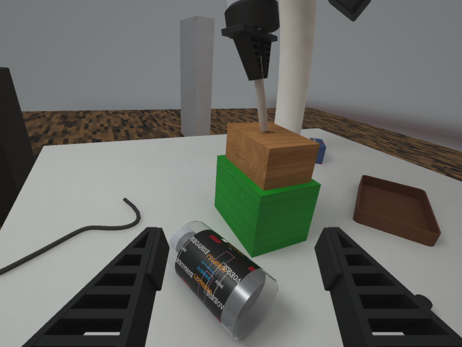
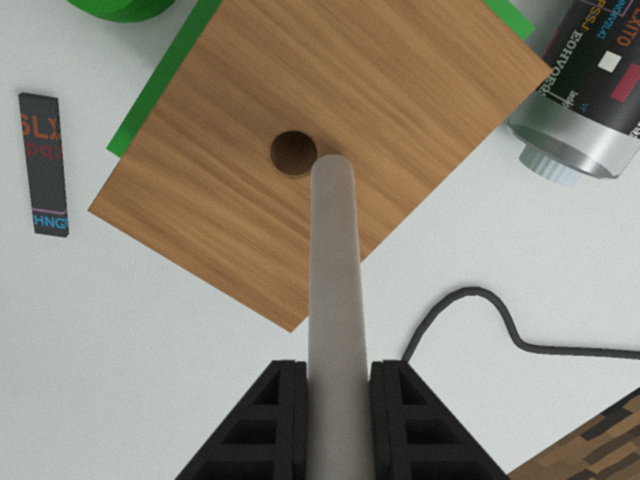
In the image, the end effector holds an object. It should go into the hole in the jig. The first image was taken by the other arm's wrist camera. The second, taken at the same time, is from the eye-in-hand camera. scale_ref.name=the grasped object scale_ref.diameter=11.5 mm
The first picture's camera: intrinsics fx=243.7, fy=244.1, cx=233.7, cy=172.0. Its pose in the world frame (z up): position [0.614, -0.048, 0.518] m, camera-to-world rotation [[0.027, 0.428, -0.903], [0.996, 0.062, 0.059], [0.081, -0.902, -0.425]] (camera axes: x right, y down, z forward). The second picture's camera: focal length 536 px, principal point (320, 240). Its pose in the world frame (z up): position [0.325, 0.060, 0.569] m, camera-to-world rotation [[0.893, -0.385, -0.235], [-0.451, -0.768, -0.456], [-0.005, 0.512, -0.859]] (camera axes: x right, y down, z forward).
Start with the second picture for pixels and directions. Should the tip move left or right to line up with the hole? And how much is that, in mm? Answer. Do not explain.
Left, 10.7 mm
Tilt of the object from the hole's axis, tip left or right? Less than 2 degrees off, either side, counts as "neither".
neither
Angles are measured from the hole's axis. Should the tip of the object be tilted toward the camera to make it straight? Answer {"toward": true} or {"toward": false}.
{"toward": false}
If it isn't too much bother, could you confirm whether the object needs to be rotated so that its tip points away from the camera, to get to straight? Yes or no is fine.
Yes
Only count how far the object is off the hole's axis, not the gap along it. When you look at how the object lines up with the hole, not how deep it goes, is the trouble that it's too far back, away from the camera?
Yes
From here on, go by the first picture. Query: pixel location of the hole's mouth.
(268, 131)
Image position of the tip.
(264, 130)
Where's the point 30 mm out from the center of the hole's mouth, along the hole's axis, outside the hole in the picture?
(272, 109)
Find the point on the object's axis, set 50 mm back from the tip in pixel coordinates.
(260, 91)
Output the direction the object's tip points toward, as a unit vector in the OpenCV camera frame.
[0.15, 0.93, 0.33]
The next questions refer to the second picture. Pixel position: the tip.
(332, 169)
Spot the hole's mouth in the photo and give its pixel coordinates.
(293, 154)
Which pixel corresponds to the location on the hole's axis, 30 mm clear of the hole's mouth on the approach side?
(287, 204)
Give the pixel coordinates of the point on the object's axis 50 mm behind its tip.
(336, 320)
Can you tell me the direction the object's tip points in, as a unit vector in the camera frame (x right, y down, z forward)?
[0.00, -0.71, 0.70]
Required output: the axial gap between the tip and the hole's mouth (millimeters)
3.0 mm
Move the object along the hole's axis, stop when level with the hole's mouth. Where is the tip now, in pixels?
(332, 165)
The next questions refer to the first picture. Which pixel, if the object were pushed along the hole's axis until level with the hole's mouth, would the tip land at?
(264, 133)
